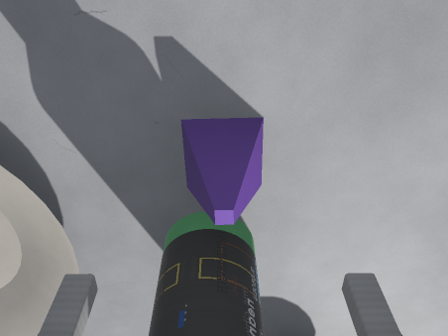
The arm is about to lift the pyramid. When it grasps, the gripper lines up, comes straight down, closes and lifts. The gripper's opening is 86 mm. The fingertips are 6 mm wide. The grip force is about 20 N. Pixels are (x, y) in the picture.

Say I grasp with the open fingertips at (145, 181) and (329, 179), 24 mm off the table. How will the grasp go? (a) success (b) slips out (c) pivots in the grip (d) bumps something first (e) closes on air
a
